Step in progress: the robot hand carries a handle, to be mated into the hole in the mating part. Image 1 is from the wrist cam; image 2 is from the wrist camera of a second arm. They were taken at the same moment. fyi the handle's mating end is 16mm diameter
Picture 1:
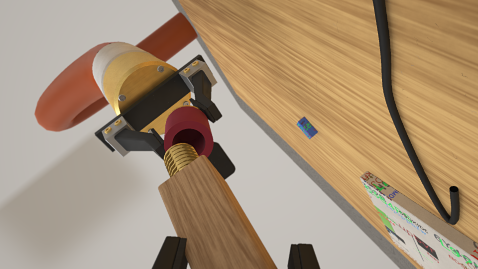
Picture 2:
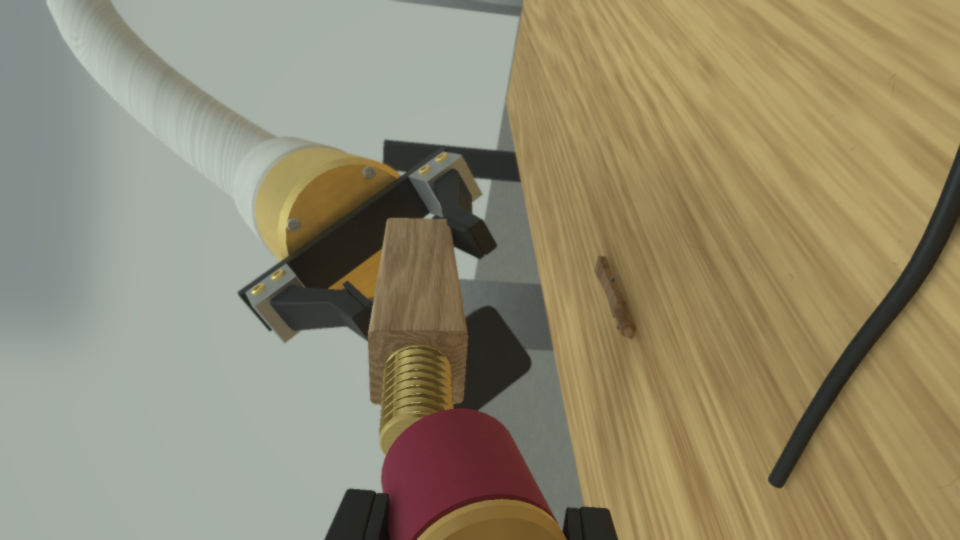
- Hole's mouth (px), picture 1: [189, 143]
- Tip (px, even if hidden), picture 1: [179, 156]
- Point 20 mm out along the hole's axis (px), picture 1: [190, 161]
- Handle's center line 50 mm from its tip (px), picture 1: [218, 234]
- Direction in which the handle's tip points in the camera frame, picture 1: [-0.42, -0.48, 0.77]
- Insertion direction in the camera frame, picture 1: [-0.19, -0.39, 0.90]
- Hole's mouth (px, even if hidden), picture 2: [451, 470]
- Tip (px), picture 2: [417, 443]
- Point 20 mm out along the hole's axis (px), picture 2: [432, 414]
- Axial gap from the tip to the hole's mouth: 13 mm
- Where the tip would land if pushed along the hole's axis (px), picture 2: [428, 484]
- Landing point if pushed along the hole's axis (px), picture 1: [179, 144]
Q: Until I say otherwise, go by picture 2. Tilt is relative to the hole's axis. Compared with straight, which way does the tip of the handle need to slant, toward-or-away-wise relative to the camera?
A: Toward the camera
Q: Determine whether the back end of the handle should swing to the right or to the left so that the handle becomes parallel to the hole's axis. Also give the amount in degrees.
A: Left, 12°
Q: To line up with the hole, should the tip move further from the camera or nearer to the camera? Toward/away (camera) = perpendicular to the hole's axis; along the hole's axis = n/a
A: Nearer
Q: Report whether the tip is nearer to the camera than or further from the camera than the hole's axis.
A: Further
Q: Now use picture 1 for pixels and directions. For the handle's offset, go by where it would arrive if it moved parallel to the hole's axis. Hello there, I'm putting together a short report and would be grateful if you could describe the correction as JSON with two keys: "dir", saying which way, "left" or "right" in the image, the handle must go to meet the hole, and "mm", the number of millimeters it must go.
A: {"dir": "right", "mm": 5}
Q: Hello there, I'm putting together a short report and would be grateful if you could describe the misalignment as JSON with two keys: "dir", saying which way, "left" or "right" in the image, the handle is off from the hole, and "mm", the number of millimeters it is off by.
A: {"dir": "left", "mm": 5}
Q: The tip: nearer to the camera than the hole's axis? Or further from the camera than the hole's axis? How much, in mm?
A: 0 mm
